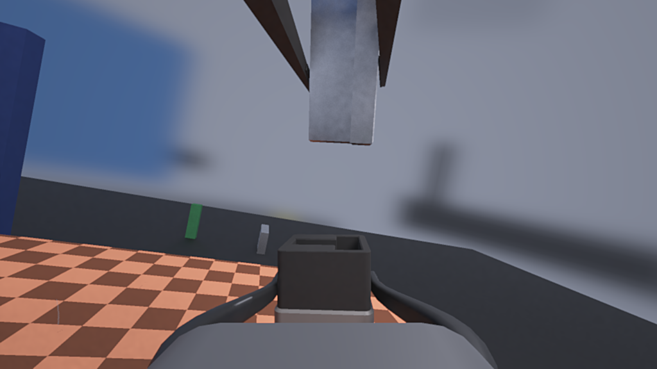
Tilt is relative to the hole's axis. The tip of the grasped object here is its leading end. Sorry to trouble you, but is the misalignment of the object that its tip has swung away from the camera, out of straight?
Yes
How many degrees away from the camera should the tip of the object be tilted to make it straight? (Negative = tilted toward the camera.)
-13°
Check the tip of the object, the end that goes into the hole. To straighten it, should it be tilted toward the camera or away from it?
Toward the camera
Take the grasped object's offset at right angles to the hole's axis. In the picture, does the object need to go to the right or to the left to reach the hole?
It needs to go to the left.
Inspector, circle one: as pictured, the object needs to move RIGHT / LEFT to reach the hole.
Left
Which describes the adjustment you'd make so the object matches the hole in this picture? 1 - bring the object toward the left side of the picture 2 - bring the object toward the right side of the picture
1
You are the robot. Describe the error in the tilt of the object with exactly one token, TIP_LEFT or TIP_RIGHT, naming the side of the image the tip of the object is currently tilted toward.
TIP_LEFT
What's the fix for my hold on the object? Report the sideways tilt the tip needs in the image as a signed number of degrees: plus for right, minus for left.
2°
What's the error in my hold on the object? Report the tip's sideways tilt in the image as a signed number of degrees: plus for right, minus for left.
-2°
